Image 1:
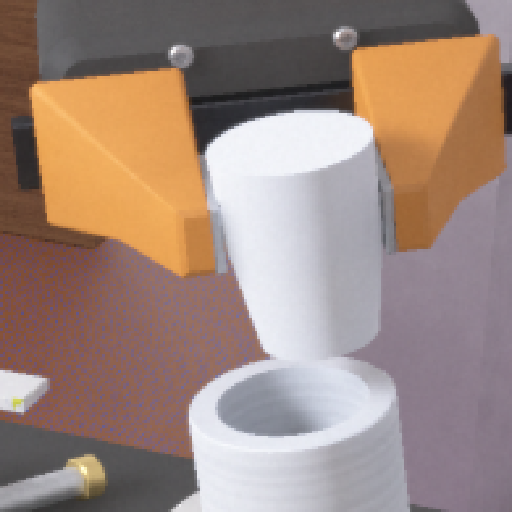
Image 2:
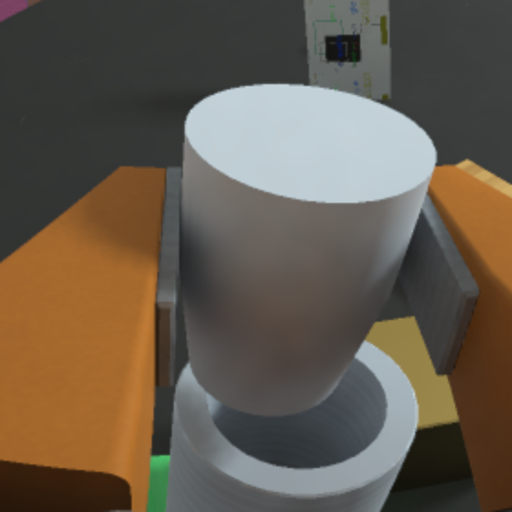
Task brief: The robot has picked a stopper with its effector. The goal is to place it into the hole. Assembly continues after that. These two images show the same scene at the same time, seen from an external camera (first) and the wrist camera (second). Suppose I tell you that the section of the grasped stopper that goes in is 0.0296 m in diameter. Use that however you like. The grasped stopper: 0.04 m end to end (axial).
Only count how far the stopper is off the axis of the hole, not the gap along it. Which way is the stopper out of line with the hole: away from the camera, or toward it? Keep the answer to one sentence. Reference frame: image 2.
It is out of line toward the camera.
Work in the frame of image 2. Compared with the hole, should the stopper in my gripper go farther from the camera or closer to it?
It should go farther from the camera.
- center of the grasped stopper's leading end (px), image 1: [320, 333]
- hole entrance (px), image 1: [292, 400]
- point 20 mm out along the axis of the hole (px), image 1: [280, 307]
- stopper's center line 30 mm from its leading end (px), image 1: [297, 191]
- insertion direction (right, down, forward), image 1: [0.08, 0.89, 0.44]
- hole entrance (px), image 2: [298, 399]
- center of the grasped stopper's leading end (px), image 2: [265, 359]
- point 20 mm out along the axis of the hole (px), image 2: [317, 315]
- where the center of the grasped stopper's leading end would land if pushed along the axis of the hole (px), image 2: [256, 408]
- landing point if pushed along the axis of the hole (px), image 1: [327, 390]
